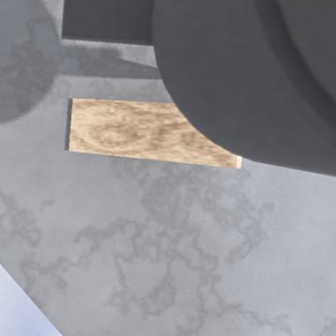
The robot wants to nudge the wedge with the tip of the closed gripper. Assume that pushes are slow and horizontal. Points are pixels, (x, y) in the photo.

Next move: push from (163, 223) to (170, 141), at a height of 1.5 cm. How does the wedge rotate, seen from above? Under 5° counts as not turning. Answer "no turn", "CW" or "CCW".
no turn
